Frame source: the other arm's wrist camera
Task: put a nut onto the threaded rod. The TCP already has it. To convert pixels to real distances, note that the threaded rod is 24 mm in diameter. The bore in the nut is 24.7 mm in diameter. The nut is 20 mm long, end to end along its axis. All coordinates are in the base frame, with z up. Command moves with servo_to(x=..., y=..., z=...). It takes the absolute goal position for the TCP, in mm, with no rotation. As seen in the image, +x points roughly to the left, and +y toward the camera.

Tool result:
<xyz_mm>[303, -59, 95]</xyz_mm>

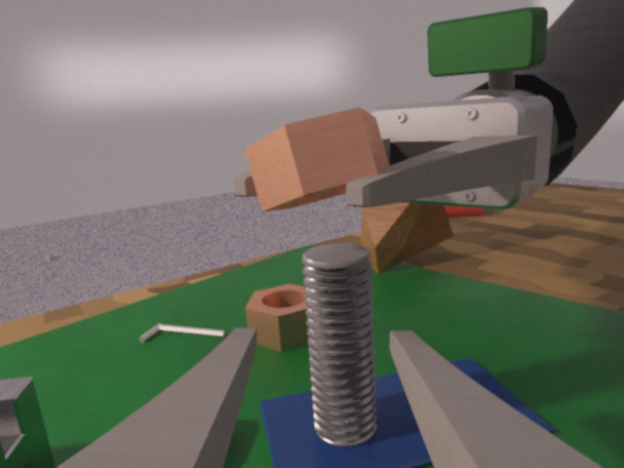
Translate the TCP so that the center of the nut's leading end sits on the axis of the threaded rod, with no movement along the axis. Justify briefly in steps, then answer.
Now at [303, -59, 95]
Move by [-1, -2, 0]
x: 303 - 1 = 302
y: -59 - 2 = -61
z: 95 + 0 = 95
So: servo_to(x=302, y=-61, z=95)
